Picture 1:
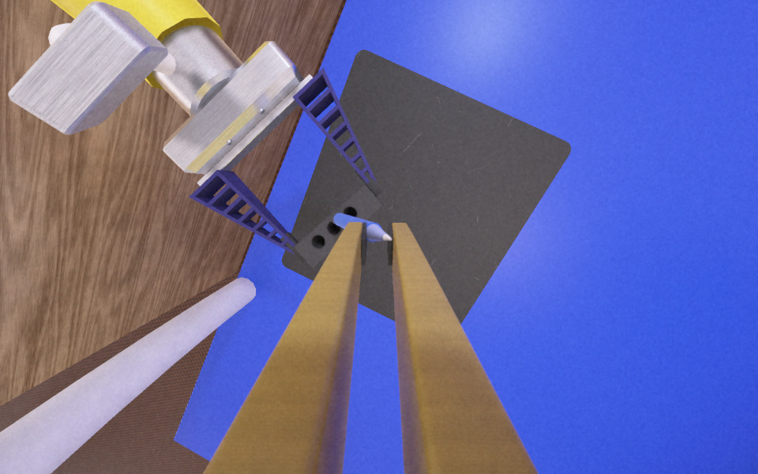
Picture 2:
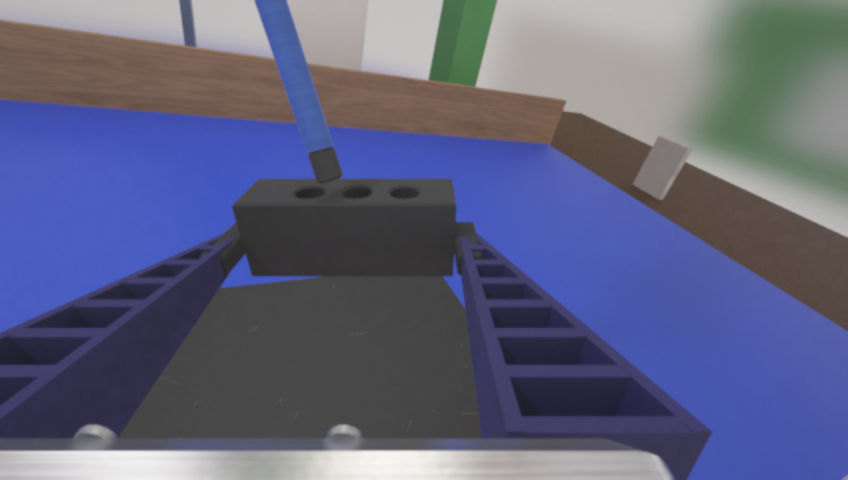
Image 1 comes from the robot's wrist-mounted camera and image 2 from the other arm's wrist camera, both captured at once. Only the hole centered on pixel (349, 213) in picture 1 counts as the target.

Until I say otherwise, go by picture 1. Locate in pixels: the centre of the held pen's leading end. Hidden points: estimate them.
[336, 218]
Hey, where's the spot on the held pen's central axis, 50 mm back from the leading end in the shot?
[352, 224]
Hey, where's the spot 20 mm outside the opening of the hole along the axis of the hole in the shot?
[347, 215]
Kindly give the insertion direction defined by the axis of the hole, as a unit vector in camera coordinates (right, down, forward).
[0.00, -0.13, 0.99]
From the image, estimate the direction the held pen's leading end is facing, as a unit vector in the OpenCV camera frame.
[-0.34, -0.13, 0.93]
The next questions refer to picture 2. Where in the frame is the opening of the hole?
[310, 191]
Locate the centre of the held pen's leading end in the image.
[330, 180]
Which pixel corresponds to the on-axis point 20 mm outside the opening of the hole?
[301, 138]
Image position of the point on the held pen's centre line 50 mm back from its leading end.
[279, 27]
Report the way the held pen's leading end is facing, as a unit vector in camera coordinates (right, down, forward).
[0.25, 0.92, 0.29]
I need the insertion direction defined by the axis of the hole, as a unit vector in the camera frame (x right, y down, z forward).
[0.00, 0.85, 0.52]
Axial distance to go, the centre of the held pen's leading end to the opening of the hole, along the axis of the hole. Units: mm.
6.0 mm
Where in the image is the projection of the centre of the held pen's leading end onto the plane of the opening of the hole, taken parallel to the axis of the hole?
[332, 196]
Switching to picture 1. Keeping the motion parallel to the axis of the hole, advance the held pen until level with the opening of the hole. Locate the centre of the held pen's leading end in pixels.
[338, 217]
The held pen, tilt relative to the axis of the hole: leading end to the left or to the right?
Left
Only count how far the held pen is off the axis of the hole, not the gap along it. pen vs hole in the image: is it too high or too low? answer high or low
low
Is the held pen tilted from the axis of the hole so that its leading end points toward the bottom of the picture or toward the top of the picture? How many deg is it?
0 degrees
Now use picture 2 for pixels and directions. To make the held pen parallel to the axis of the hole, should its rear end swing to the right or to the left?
Right
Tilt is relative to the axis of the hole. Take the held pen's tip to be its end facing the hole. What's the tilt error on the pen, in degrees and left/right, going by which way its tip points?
10° right
